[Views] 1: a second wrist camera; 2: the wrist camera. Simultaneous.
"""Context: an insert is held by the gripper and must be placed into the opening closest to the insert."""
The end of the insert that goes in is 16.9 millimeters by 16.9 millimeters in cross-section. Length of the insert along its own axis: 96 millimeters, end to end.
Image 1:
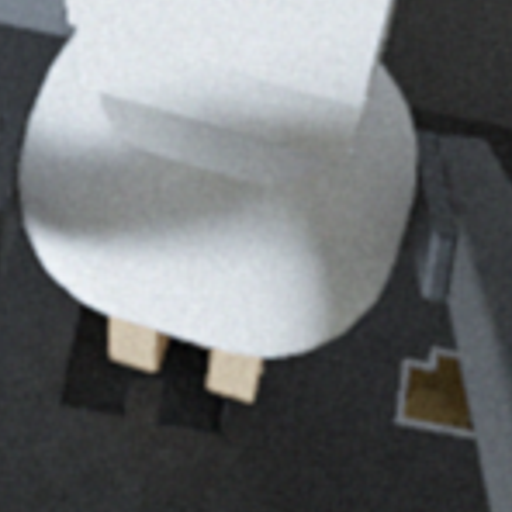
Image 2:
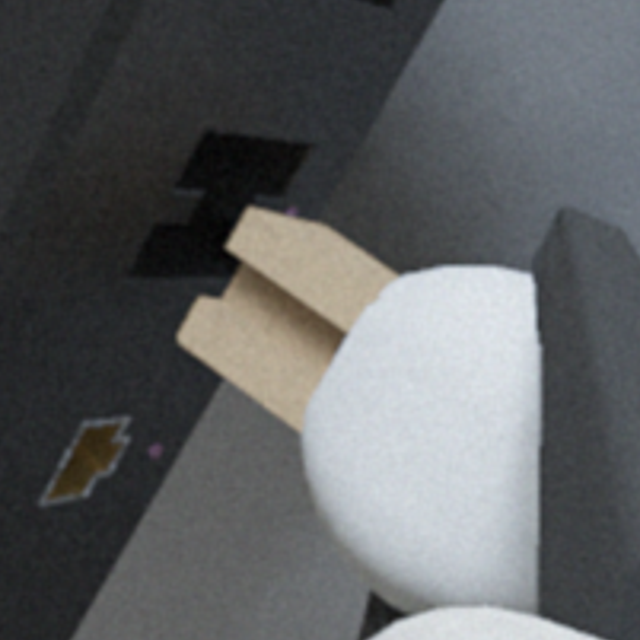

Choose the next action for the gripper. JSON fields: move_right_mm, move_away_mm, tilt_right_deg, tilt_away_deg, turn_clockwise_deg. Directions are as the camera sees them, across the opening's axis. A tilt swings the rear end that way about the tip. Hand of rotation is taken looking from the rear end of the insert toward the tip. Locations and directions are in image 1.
{"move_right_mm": -4.5, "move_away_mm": -2.7, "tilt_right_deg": 6, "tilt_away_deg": -4, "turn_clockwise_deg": -8}

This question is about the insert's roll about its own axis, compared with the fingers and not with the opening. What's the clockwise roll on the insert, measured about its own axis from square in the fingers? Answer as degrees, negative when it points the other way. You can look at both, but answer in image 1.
16
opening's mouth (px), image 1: [155, 342]
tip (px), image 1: [202, 318]
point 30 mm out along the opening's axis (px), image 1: [180, 255]
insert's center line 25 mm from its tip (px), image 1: [213, 220]
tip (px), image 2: [249, 278]
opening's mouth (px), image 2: [222, 211]
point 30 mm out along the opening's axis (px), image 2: [406, 377]
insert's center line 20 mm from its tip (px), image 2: [385, 374]
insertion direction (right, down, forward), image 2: [-0.71, -0.64, 0.31]
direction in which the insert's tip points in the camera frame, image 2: [-0.79, -0.56, 0.27]
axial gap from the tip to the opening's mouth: 6 mm
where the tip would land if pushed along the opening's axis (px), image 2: [214, 246]
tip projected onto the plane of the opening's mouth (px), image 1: [197, 333]
